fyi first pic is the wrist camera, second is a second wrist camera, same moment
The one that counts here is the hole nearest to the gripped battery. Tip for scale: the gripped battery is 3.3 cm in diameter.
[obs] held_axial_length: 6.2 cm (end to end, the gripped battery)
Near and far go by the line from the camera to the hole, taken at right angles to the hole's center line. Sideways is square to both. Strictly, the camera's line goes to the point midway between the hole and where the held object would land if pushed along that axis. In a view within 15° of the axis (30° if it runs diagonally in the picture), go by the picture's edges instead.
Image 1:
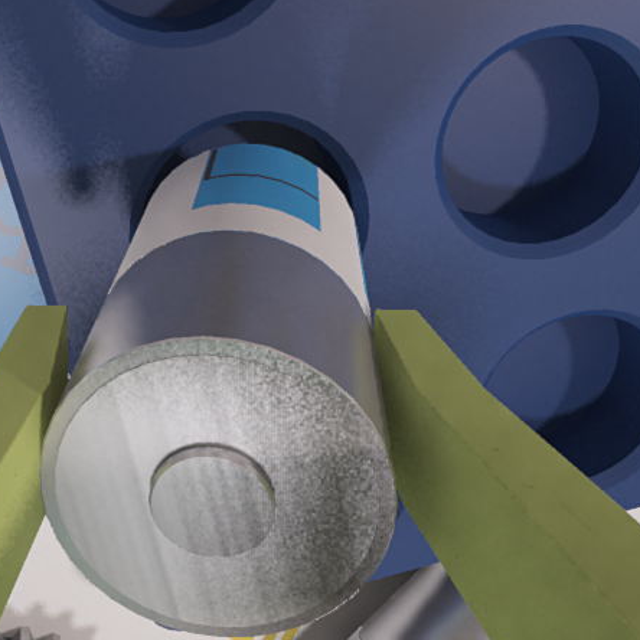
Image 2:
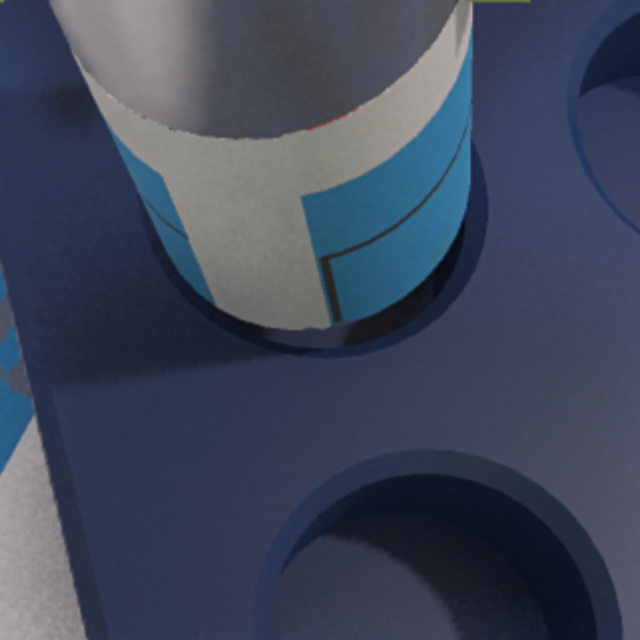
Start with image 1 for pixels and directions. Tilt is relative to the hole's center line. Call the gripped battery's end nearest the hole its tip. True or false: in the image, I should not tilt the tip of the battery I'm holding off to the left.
False

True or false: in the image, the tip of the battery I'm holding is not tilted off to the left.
True

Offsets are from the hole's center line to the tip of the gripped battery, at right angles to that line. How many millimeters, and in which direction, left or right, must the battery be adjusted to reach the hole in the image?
1.7 mm, right

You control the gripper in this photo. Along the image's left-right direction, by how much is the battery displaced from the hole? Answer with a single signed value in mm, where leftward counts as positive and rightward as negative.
+1.7 mm
